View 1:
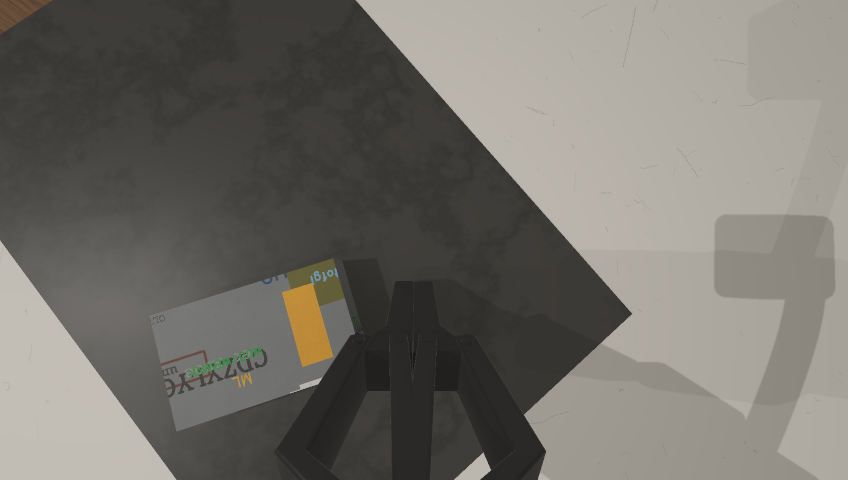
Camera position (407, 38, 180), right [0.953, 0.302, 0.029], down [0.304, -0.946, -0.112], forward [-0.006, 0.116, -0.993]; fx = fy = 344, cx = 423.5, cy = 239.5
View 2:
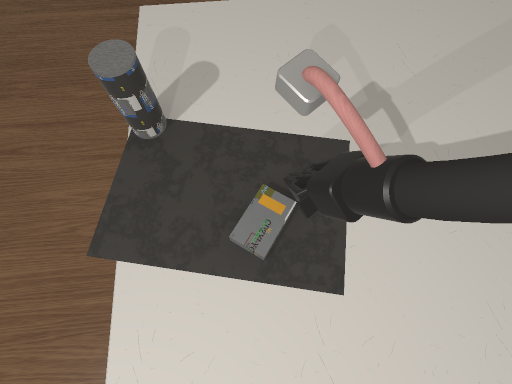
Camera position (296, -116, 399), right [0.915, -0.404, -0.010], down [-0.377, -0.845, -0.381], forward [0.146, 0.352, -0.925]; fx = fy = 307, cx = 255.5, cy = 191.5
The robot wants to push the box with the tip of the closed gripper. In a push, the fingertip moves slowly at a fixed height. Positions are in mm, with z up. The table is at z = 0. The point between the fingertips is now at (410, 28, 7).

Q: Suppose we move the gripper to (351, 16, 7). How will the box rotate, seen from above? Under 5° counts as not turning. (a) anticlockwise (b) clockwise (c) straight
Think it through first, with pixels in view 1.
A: The push goes from (413, 299) to (291, 286).
In view 1, it goes mostly left.
The center of mass is at (267, 338).
The push's line passes above the center of mass.
Pushing left, above the center of mass, turns it counterclockwise.
Answer: a
